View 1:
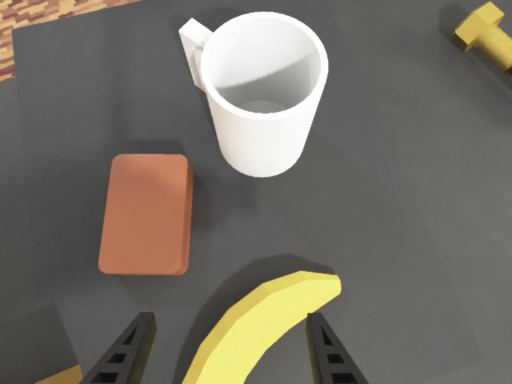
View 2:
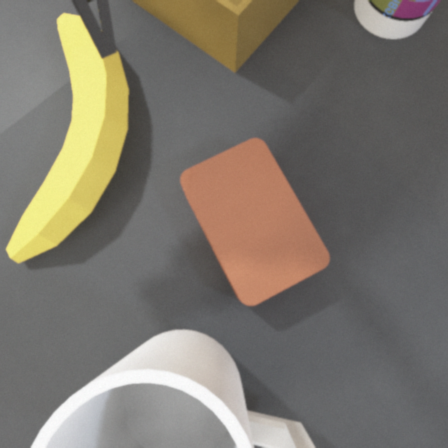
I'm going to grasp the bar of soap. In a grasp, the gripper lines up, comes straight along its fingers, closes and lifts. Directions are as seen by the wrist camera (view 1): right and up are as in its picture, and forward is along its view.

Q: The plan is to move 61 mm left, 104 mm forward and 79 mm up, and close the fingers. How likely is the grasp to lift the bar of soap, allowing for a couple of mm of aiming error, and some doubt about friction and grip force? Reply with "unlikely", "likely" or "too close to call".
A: too close to call

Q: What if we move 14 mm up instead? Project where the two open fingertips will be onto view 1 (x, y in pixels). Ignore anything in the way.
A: (155, 286) and (306, 287)

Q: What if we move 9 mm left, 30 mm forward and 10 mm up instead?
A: (155, 278) and (279, 278)
